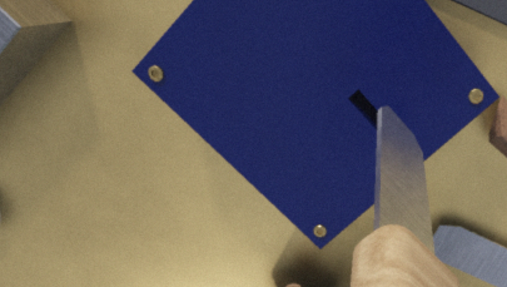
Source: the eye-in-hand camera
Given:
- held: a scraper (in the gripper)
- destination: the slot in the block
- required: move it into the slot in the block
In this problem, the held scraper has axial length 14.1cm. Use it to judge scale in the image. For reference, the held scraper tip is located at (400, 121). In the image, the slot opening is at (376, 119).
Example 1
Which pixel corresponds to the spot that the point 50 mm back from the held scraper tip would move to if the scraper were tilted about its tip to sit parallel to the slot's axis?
(402, 173)
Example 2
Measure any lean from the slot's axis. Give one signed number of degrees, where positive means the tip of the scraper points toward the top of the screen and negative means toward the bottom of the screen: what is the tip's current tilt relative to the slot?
10
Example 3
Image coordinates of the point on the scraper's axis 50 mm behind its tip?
(404, 208)
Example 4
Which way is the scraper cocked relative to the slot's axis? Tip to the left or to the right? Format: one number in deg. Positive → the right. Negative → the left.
-1
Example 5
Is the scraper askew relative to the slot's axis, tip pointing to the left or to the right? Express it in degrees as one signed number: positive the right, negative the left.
-1
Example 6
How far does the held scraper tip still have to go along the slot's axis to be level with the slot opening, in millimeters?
Unclear when looking along the axis: about 5 to 24 mm. A look from the side would settle it.
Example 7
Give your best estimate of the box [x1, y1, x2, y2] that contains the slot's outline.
[348, 88, 403, 148]
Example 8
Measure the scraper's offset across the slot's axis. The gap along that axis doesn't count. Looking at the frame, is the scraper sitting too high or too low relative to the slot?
Too high
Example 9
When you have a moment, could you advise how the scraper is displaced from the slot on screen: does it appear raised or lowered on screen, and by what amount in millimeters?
Raised, 2.1 mm
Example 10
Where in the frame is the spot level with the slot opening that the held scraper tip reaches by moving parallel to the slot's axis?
(400, 112)
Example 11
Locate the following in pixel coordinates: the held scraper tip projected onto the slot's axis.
(374, 128)
